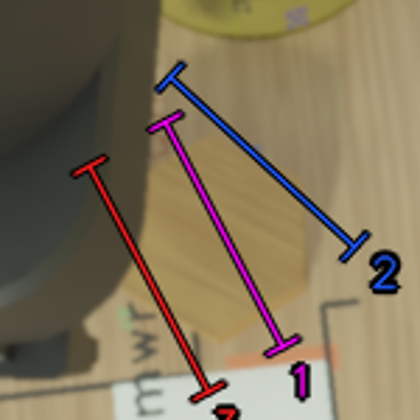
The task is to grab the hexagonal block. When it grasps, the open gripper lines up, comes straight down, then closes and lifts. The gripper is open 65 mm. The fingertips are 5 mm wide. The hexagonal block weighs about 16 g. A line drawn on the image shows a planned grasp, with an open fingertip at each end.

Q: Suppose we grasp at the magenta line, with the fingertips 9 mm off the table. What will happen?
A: It's held firmly, and lifts cleanly.
